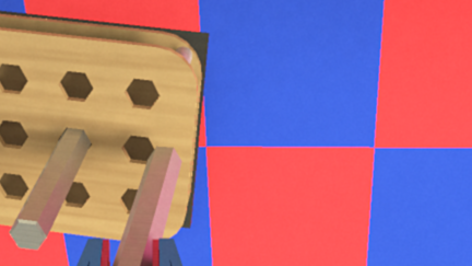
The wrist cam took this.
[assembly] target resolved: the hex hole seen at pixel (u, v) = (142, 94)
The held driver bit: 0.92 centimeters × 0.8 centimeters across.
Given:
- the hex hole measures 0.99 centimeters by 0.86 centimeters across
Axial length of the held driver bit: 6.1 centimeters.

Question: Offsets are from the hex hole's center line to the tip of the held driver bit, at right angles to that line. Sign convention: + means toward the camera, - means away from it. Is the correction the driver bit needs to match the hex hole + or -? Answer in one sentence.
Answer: The correction is +.

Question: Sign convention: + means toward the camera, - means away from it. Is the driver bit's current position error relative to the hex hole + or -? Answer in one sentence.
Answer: The error is -.

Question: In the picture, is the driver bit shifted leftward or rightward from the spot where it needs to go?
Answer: It's shifted rightward.

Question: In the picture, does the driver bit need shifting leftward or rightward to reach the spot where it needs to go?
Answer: It needs shifting leftward.

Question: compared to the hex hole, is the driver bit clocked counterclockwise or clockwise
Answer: counterclockwise
